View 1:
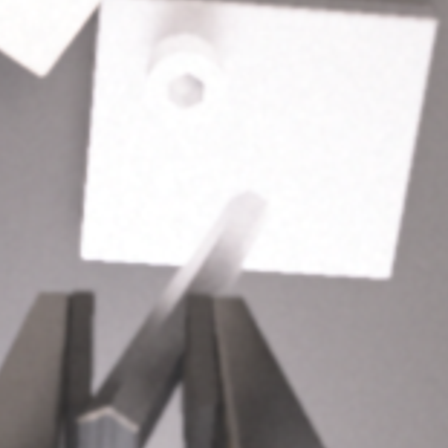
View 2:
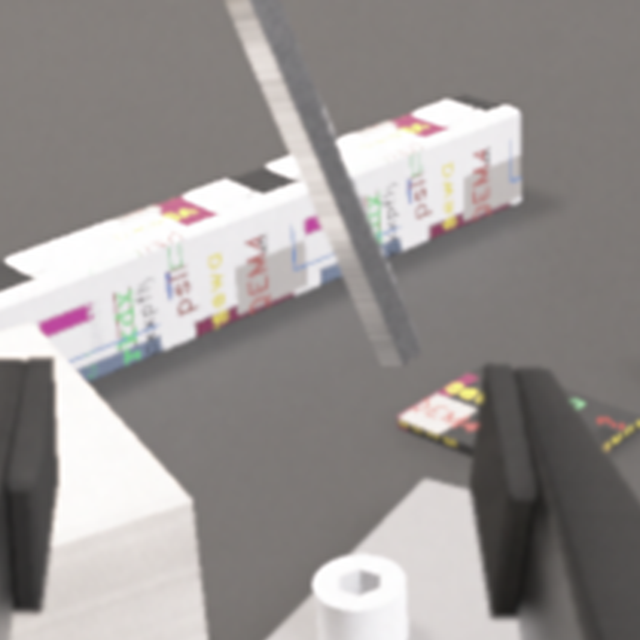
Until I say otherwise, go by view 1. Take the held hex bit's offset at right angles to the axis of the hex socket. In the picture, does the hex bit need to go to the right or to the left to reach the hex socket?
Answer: It needs to go to the left.

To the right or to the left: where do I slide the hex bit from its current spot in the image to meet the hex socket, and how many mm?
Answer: To the left, 6.1 mm

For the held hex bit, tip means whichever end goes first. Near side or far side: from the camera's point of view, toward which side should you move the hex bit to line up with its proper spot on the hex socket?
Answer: Near side

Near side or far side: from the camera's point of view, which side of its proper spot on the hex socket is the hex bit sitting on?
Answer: Far side

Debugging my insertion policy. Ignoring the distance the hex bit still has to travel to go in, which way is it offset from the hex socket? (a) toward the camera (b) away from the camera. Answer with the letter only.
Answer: b

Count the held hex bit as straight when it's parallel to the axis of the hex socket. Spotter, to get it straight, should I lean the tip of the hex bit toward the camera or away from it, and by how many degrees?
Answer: Toward the camera, 14°

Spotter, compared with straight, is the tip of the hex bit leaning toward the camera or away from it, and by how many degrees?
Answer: Away from the camera, 14°

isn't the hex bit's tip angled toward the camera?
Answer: no

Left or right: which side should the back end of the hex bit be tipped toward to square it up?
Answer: Right
